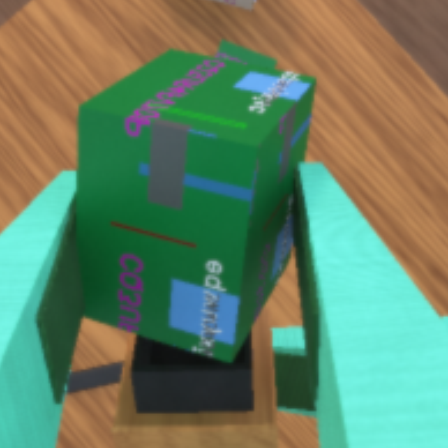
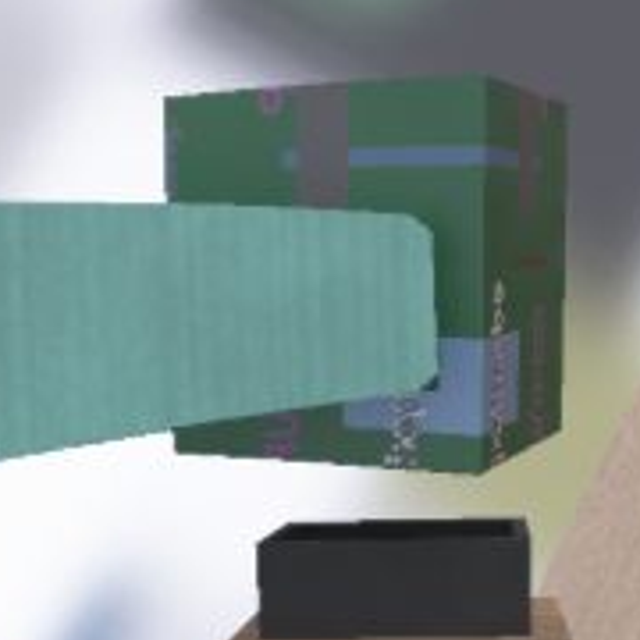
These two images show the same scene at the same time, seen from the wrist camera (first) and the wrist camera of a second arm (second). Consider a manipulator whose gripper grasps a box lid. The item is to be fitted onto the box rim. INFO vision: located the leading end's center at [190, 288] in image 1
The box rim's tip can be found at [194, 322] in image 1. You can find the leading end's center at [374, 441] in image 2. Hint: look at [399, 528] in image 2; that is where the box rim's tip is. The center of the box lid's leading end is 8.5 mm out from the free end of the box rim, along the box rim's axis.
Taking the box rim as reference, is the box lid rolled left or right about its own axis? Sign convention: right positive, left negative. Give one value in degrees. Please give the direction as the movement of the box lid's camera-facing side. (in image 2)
-19
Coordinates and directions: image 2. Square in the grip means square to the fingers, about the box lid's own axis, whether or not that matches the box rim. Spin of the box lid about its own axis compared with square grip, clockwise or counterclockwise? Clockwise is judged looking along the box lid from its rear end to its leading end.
Clockwise
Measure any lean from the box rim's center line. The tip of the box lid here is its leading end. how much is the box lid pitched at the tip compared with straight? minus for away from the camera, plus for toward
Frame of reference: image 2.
-8°
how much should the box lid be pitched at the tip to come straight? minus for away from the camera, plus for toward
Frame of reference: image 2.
+8°
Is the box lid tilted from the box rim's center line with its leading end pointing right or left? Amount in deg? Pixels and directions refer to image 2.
Left, 1°
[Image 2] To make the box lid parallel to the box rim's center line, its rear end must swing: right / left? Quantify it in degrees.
Left, 1°
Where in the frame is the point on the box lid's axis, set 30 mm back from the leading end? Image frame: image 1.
[205, 112]
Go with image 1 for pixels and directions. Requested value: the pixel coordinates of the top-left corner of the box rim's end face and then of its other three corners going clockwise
[145, 281], [250, 278], [252, 369], [130, 371]
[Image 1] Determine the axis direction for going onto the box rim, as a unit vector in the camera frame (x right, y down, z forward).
[0.04, 0.91, 0.41]
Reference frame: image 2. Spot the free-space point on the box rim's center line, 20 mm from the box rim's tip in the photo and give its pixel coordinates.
[395, 323]
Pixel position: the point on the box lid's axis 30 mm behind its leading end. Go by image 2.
[373, 131]
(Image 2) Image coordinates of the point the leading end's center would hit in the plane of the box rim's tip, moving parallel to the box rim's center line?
[376, 529]
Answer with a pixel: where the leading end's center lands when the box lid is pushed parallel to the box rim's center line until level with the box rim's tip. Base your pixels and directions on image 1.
[193, 330]
